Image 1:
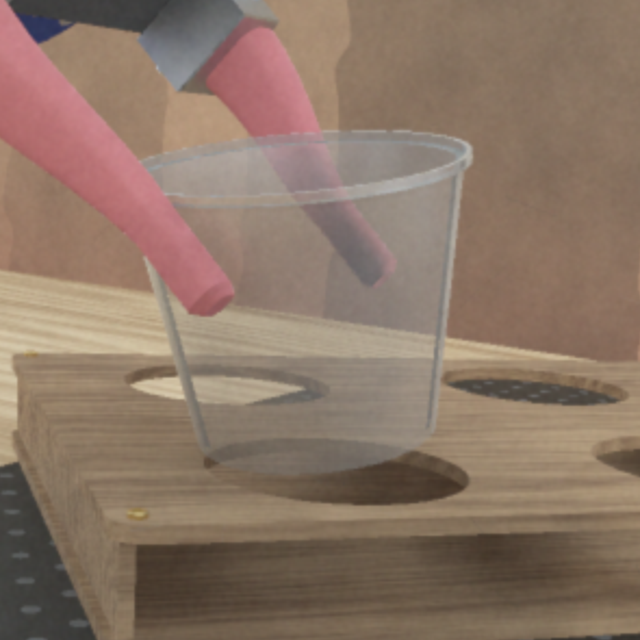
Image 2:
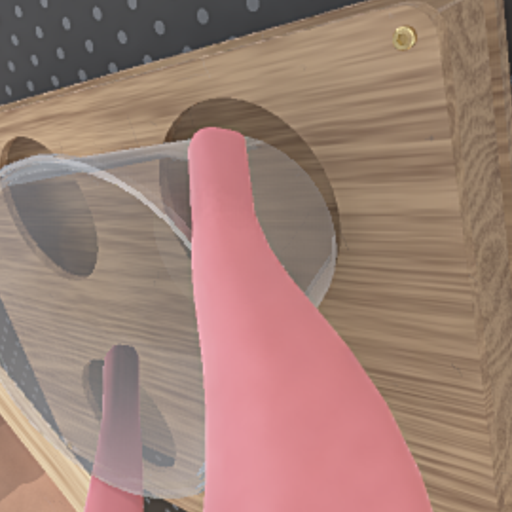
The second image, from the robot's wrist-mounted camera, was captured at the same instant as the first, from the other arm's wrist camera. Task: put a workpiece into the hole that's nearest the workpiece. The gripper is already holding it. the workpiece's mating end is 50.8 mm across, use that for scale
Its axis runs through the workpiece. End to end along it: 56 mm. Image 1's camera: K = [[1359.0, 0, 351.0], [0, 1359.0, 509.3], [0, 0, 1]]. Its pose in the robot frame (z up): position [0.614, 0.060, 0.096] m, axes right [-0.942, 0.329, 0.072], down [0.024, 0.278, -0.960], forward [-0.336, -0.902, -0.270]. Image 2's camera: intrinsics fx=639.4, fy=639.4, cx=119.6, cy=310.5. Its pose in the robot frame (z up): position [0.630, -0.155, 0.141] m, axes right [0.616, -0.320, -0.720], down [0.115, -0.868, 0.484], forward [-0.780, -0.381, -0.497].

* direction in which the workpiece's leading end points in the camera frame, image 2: [0.62, -0.42, 0.66]
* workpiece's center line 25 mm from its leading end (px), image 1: (307, 315)
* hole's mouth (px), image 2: (239, 209)
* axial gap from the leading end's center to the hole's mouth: 8 mm

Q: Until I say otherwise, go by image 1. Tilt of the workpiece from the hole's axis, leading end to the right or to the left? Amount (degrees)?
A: right, 8°

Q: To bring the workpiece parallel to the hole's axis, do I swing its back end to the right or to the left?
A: right
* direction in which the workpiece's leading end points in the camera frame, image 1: [0.07, 0.91, 0.40]
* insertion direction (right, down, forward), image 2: [0.72, -0.48, 0.50]
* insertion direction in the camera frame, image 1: [-0.07, 0.96, 0.27]
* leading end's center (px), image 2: (235, 238)

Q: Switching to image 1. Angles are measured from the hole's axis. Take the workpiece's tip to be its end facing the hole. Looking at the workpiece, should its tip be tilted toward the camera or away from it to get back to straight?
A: toward

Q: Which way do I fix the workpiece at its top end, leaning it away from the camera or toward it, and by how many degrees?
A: Away from the camera, 8°
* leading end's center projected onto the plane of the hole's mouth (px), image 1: (314, 463)
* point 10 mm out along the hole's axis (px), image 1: (340, 422)
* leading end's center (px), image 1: (317, 428)

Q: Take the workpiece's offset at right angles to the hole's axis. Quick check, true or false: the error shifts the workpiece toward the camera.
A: False

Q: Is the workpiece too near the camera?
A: No
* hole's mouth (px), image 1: (337, 468)
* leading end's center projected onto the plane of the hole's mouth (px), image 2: (255, 225)
